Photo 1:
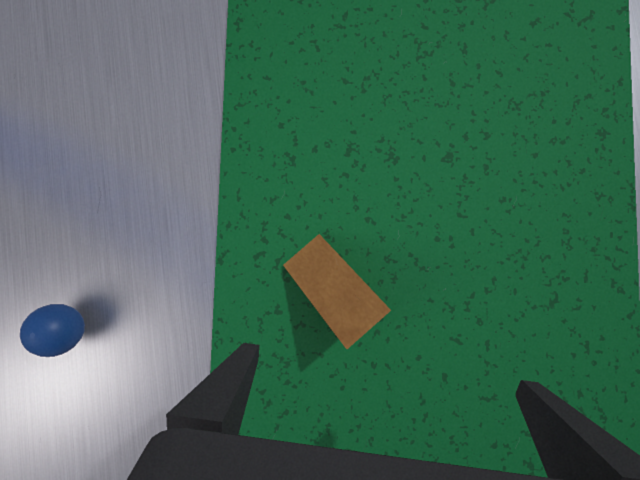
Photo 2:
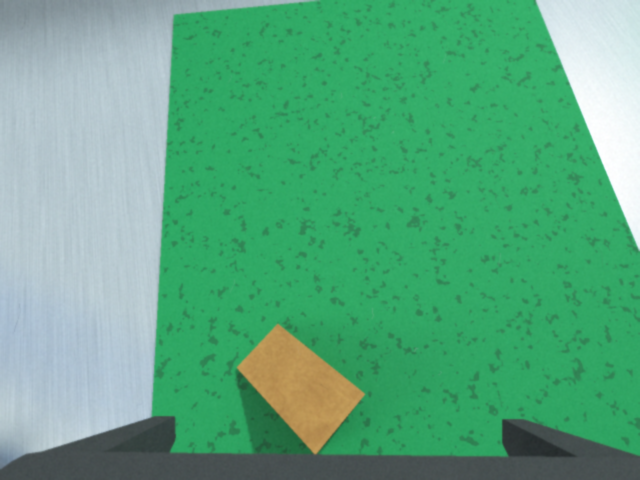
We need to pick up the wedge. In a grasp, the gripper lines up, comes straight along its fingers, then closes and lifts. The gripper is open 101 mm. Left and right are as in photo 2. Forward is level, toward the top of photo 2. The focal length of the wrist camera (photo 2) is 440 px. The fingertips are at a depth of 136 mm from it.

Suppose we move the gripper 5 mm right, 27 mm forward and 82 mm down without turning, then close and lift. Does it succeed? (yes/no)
no
